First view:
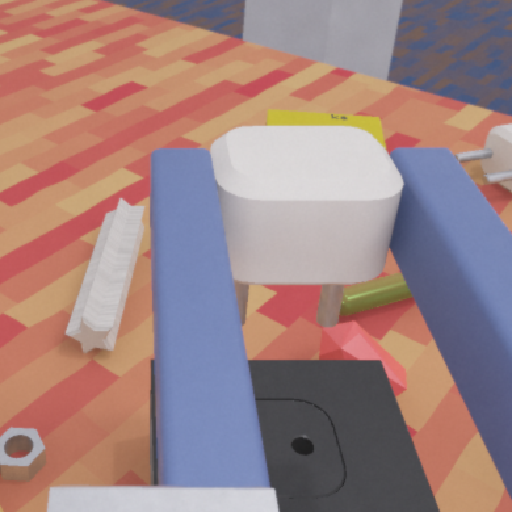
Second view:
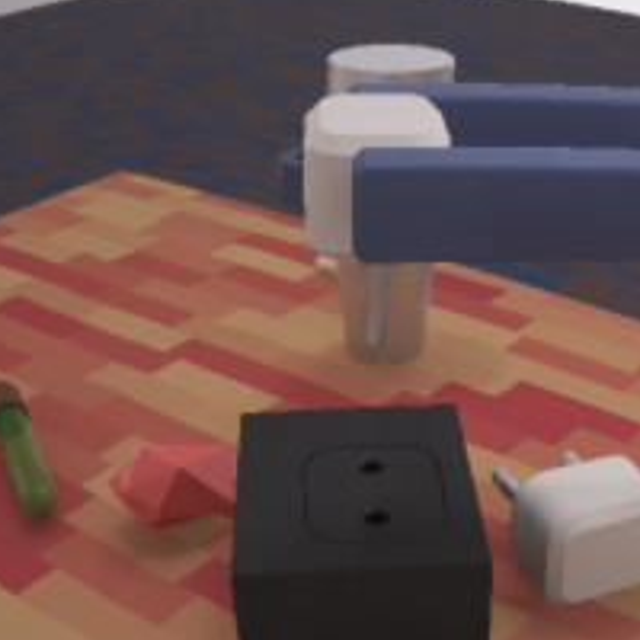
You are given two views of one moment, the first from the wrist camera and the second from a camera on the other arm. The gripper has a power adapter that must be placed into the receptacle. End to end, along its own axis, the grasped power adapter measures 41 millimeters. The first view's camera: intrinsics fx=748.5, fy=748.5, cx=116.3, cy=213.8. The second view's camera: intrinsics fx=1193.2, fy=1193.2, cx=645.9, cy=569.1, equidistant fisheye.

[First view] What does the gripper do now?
It's lined up and straight, so guide it straight in.
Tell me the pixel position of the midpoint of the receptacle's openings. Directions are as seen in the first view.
[262, 444]
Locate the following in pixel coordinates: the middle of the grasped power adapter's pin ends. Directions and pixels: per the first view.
[280, 322]
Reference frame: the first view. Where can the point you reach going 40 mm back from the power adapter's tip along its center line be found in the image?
[304, 153]
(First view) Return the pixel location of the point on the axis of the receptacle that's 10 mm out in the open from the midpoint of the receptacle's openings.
[266, 415]
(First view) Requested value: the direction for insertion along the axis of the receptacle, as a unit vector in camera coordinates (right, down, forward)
[0.01, 0.84, 0.55]
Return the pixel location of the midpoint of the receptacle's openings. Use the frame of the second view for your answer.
[373, 490]
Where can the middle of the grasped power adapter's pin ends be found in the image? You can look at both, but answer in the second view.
[372, 320]
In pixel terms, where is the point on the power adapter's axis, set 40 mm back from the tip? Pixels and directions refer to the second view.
[375, 116]
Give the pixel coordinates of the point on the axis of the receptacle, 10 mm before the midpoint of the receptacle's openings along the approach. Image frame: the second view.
[372, 449]
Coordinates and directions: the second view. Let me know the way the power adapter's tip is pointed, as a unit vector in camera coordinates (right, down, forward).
[-0.11, 0.80, 0.59]
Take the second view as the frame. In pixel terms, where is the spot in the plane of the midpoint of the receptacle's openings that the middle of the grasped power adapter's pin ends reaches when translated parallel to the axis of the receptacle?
[374, 490]
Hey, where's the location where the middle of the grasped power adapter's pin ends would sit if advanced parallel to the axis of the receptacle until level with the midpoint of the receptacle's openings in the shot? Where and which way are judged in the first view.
[263, 445]
